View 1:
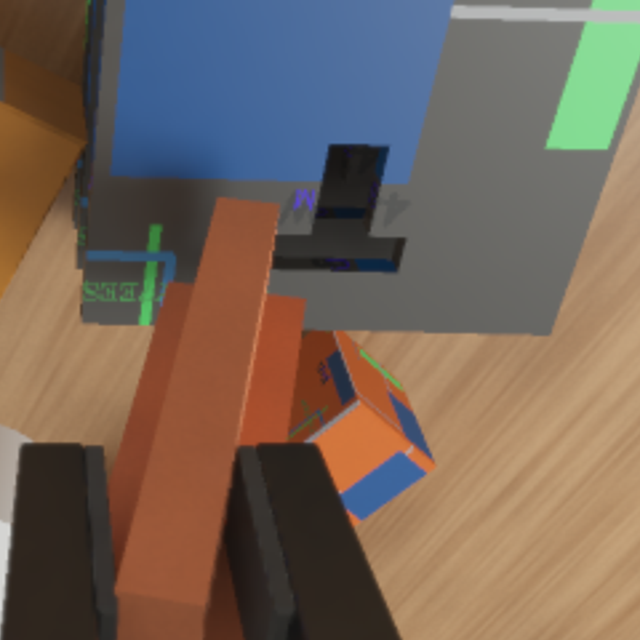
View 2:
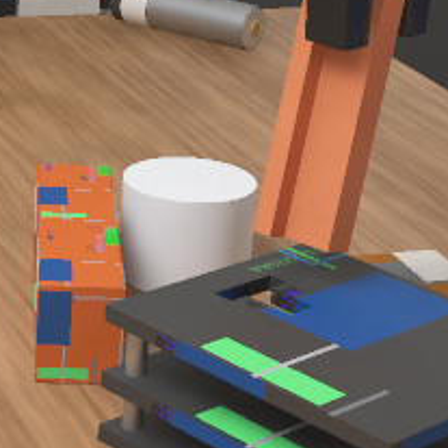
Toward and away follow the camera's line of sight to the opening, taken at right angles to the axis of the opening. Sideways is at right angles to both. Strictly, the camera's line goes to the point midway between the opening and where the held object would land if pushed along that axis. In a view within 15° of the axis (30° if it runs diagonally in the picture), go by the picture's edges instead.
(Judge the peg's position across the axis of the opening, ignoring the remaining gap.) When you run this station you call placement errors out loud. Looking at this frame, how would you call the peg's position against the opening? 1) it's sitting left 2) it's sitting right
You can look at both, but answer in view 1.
1
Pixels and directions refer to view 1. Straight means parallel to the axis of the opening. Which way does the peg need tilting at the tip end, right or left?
Left
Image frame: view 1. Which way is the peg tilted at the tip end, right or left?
Right
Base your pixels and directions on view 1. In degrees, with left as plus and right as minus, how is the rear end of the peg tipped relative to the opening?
+14°
